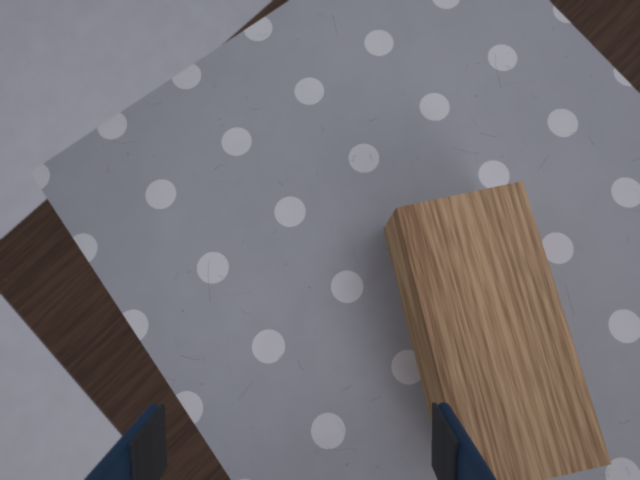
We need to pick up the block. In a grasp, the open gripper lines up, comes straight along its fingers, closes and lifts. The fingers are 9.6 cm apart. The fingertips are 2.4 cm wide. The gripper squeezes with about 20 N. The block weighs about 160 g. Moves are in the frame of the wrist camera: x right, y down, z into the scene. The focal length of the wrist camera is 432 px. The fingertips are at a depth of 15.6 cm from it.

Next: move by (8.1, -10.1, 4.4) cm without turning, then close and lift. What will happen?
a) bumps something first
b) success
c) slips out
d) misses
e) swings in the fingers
c
